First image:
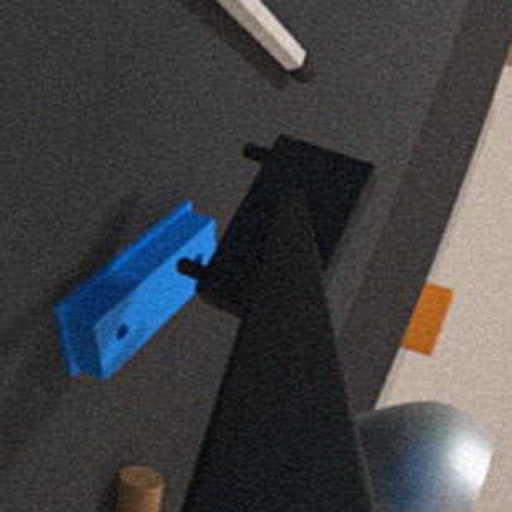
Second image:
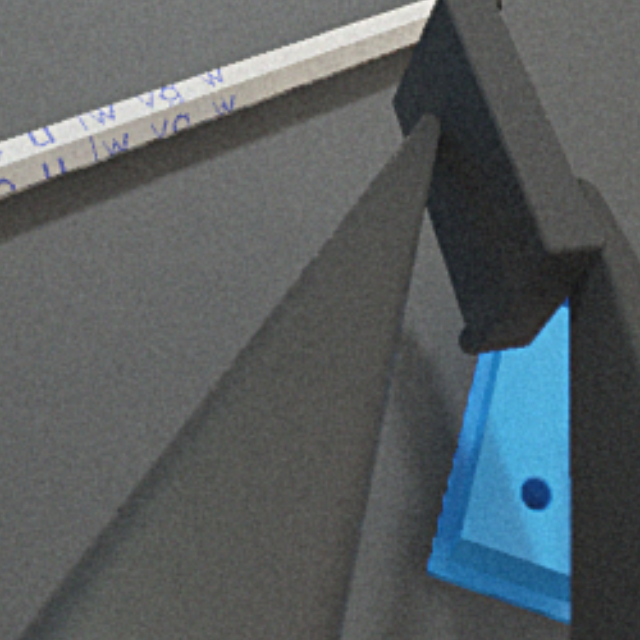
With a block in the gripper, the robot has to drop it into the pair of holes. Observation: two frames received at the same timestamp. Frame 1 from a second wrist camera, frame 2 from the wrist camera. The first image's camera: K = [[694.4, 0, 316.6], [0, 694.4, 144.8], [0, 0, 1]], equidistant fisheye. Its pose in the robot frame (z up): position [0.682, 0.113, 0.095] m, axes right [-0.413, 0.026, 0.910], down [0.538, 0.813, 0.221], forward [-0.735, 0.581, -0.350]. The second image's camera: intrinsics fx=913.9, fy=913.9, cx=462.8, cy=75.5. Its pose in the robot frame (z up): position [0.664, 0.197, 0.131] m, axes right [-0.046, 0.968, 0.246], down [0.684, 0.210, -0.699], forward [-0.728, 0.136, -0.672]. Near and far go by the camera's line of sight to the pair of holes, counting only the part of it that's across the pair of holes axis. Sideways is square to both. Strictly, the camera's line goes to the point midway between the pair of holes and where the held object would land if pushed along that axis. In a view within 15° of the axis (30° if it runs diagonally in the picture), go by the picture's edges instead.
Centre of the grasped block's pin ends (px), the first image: (213, 204)
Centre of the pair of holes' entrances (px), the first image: (162, 295)
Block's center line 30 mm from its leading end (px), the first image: (329, 248)
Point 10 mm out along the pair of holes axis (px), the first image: (196, 308)
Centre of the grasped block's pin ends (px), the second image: (437, 244)
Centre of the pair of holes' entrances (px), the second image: (554, 386)
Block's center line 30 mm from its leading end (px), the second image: (509, 117)
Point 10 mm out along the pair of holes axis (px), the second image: (576, 353)
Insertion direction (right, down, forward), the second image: [-0.25, 0.70, 0.67]
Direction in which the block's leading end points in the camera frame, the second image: [-0.33, 0.67, 0.66]
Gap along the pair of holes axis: 9 mm
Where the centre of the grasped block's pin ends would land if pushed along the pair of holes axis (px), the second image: (424, 276)
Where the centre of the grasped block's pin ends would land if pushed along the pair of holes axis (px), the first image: (181, 194)
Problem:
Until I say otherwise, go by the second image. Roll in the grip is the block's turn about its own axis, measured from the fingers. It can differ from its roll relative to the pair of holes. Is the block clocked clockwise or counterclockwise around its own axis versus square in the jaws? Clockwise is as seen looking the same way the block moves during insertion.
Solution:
Counterclockwise
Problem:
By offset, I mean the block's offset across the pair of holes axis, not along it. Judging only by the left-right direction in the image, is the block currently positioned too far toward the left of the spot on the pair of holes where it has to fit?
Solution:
Yes
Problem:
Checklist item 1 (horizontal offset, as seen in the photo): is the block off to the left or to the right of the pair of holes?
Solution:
Left
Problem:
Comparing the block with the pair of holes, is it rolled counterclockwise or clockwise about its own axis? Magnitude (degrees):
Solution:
Counterclockwise, 32°
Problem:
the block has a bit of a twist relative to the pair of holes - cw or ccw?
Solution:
ccw
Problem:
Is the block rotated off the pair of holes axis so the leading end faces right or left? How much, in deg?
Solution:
Left, 5°
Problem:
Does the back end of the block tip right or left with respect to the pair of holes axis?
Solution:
Right
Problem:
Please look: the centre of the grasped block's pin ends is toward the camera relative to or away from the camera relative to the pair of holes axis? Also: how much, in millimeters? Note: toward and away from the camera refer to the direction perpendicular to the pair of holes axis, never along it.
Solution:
Away, 6 mm
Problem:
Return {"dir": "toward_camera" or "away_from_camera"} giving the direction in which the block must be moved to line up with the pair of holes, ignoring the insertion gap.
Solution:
{"dir": "toward_camera"}
